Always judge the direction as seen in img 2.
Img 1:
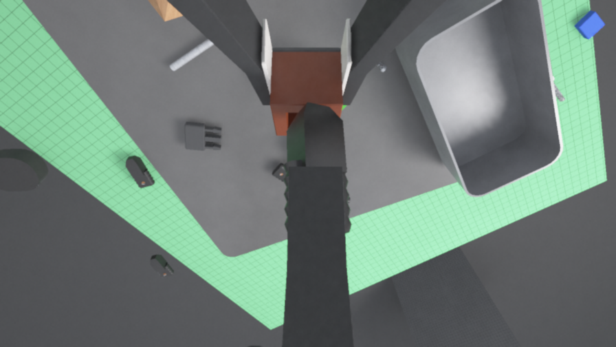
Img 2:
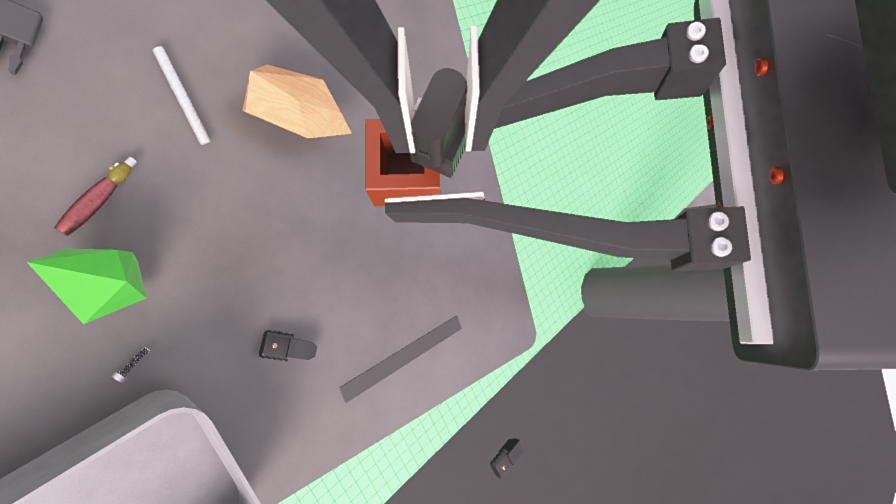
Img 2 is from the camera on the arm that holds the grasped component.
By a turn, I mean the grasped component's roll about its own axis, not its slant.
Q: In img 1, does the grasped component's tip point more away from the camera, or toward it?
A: Away
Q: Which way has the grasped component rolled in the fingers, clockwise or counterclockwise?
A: Clockwise
